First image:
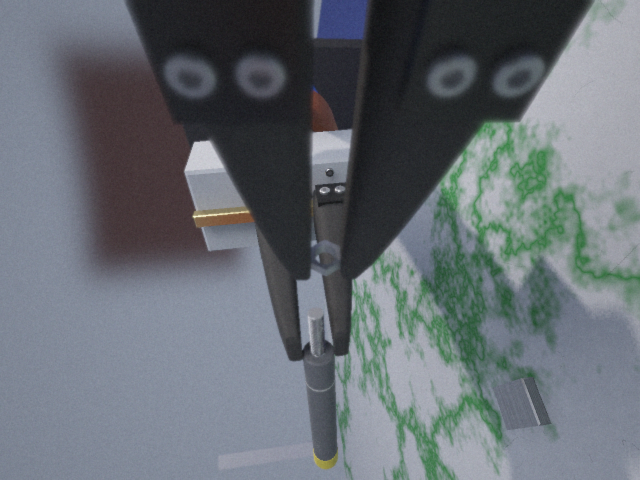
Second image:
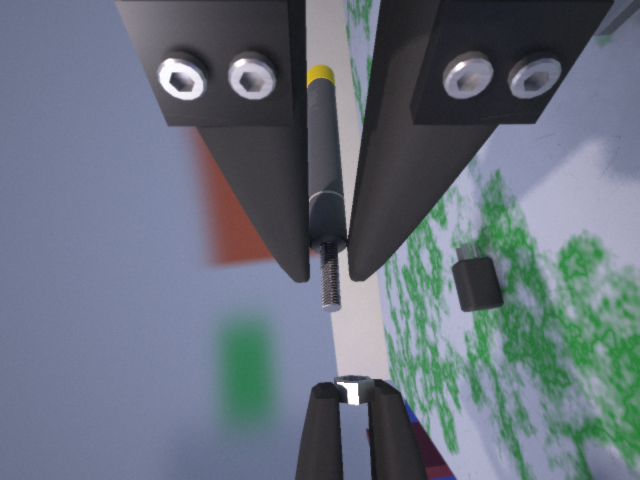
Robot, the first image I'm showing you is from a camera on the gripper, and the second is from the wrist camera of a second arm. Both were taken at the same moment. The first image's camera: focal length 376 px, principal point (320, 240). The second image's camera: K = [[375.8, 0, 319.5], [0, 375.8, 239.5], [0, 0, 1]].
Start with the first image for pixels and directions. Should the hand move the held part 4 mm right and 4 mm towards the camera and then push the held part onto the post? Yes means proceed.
No. That move goes the wrong way. Swing the held part's back end 23.2° away from the camera, pivoting on its leading end. Shift the held part 4 mm left and 4 mm towards the camera. Then push it straight on.
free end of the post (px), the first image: (315, 312)
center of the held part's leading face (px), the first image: (325, 261)
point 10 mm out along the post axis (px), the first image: (314, 293)
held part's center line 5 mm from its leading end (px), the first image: (325, 254)
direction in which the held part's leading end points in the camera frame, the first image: [0.01, 0.49, 0.87]
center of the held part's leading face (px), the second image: (353, 378)
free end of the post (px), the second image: (331, 308)
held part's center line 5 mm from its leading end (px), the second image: (354, 398)
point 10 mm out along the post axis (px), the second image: (333, 341)
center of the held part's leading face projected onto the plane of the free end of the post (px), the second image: (347, 303)
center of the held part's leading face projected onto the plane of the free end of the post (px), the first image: (327, 304)
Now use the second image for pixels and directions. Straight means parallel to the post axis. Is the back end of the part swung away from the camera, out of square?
Yes
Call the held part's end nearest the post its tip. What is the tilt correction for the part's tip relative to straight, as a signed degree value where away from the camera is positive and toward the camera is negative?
+23.0°
